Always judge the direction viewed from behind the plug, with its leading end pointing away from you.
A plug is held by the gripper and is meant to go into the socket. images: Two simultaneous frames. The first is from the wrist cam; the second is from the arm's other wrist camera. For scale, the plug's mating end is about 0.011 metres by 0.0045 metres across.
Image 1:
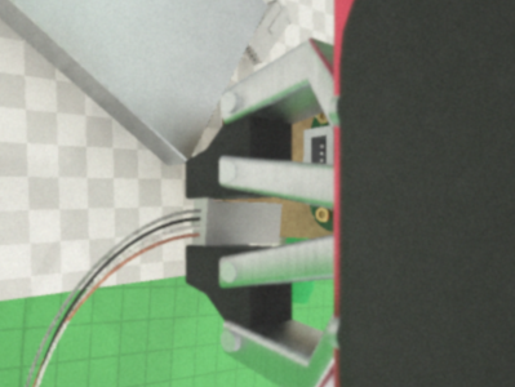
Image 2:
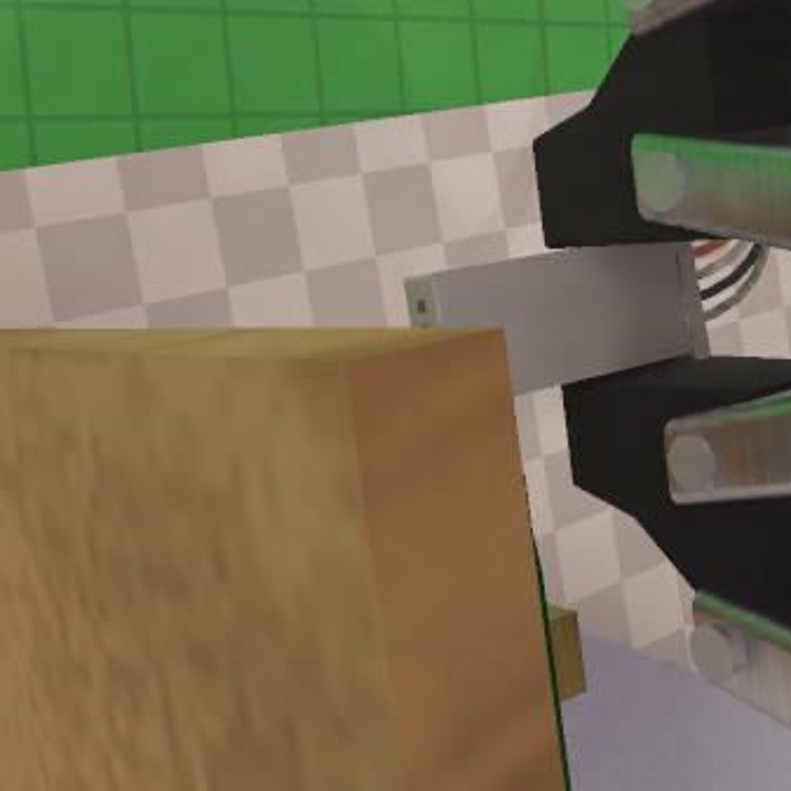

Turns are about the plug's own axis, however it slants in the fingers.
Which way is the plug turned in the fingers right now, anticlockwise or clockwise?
Clockwise
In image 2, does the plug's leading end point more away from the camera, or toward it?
Toward
